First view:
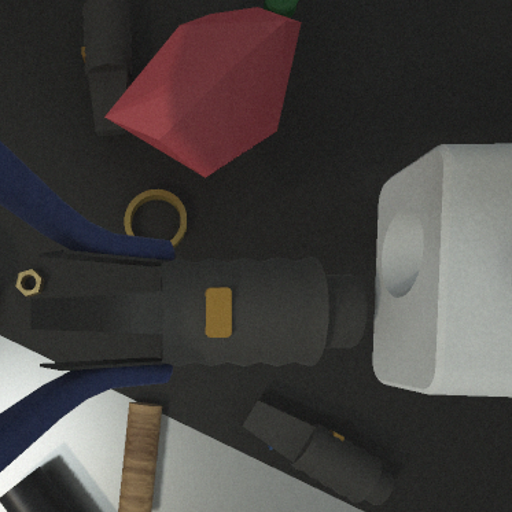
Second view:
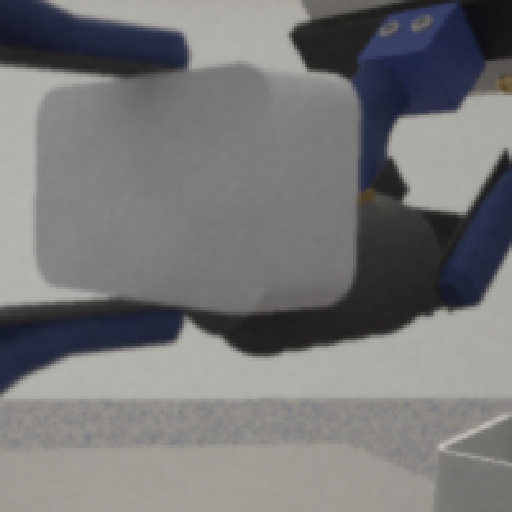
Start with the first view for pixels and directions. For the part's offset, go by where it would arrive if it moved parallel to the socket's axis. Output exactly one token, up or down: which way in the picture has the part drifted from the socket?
down
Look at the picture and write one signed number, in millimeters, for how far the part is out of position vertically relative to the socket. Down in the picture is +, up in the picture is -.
+12.3 mm
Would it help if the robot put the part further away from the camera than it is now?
No
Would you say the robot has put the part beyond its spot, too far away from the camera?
Yes
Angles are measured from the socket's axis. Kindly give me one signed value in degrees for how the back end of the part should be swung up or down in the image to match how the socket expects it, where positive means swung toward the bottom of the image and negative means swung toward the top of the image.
-2°
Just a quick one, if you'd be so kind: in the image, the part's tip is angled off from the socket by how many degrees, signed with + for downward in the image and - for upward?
-2°
